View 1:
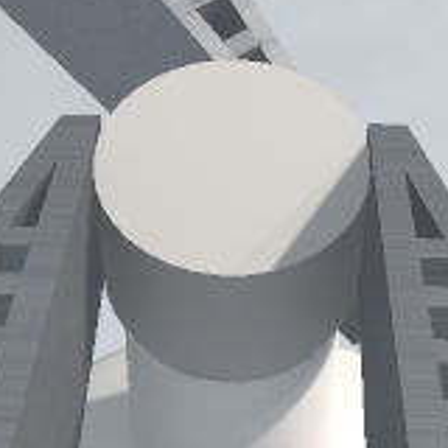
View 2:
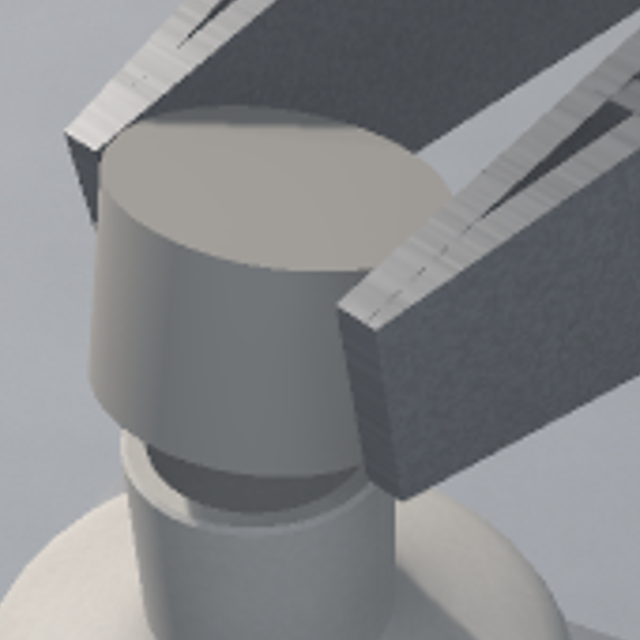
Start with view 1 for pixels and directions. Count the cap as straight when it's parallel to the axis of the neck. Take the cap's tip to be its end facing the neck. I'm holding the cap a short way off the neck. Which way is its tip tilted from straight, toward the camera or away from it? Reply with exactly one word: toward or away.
away

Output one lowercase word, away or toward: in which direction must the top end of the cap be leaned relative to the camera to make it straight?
away

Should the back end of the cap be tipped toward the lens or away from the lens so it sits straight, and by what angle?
Away from the lens, 13°
